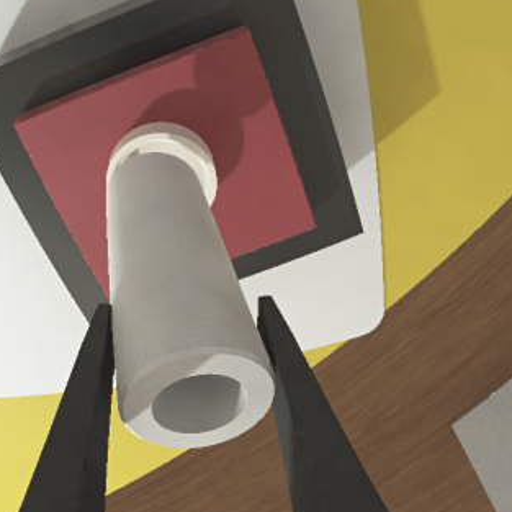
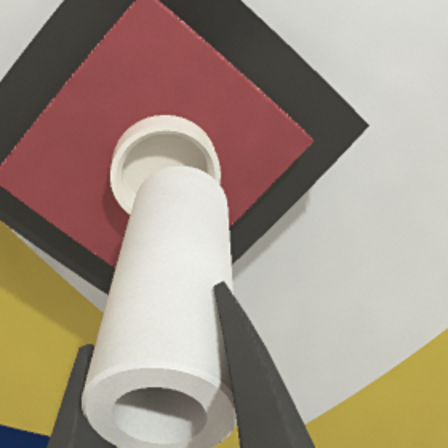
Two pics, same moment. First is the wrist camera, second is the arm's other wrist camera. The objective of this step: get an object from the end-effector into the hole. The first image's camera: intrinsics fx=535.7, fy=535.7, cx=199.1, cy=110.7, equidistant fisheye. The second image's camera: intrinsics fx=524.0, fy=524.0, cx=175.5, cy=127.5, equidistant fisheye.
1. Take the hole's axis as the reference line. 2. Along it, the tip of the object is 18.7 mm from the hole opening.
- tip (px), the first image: x=154, y=196
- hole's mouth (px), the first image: x=161, y=185
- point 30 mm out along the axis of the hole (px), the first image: x=160, y=226
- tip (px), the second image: x=180, y=208
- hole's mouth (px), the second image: x=165, y=177
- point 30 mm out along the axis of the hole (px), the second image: x=169, y=215
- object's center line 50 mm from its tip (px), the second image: x=171, y=300
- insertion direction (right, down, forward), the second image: [-0.06, -0.31, 0.95]
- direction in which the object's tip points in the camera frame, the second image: [0.06, -0.34, 0.94]
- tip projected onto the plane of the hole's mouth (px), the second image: x=177, y=185
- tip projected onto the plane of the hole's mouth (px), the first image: x=155, y=172
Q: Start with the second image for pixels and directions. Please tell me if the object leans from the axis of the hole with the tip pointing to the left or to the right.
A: right
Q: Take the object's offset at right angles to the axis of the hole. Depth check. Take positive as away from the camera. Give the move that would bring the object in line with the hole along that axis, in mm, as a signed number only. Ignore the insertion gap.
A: -3.9
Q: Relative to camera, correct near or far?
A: Near
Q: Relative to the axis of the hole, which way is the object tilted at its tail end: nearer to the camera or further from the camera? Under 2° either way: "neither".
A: neither
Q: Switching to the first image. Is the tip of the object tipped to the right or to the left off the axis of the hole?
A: left
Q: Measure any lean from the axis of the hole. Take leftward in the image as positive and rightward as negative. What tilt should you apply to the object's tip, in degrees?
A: -6.7°
